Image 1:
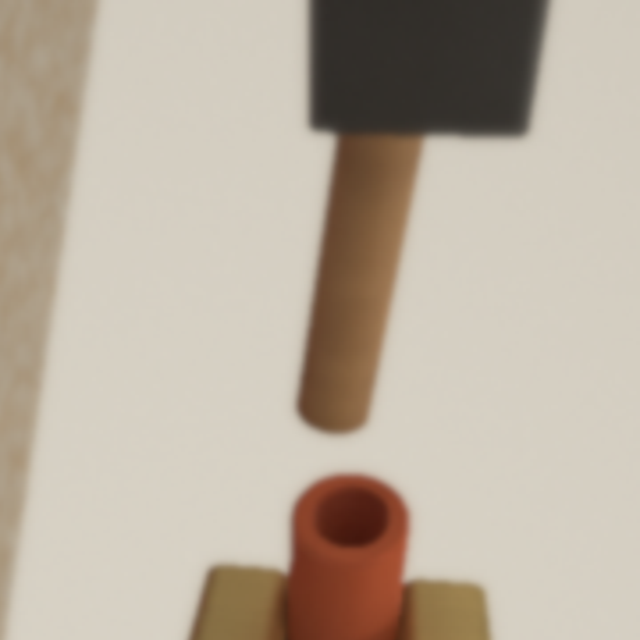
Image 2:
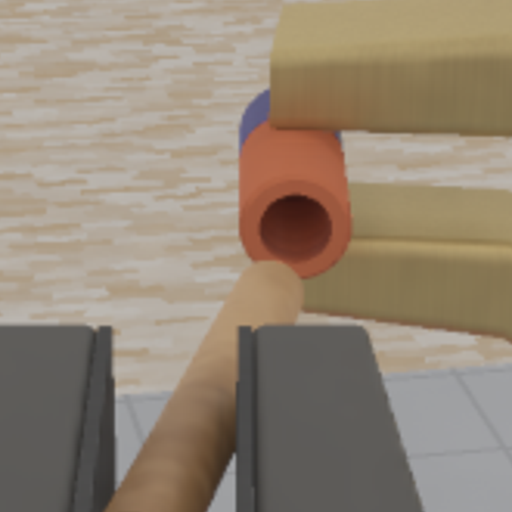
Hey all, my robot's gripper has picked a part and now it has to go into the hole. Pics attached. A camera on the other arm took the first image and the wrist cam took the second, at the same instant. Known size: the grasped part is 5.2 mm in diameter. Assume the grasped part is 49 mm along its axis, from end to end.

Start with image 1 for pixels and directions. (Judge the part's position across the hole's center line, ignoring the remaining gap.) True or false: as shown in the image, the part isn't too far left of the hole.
False
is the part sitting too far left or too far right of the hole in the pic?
too far left
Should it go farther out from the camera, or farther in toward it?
Farther in toward the camera, 2.1 mm.
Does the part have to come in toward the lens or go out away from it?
in
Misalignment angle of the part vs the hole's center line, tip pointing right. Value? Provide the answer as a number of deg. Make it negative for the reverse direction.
-5
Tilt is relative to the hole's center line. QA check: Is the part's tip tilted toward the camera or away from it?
The tip is tilted 9° toward the camera.
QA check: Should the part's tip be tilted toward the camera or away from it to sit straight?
The tip should be tilted 9° away from the camera.
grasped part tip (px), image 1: (332, 410)
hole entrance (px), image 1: (350, 516)
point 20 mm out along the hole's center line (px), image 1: (367, 316)
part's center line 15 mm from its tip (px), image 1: (366, 217)
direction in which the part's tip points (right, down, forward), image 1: [-0.08, 0.64, 0.76]
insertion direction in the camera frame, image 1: [0.03, 0.52, 0.85]
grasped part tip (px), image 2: (269, 294)
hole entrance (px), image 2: (295, 228)
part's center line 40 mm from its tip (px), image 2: (166, 493)
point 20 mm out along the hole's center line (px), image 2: (301, 330)
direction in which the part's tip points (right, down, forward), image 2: [0.14, -0.34, 0.93]
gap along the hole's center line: 8.9 mm
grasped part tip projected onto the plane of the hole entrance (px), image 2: (268, 250)
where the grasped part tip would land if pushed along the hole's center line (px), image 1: (327, 492)
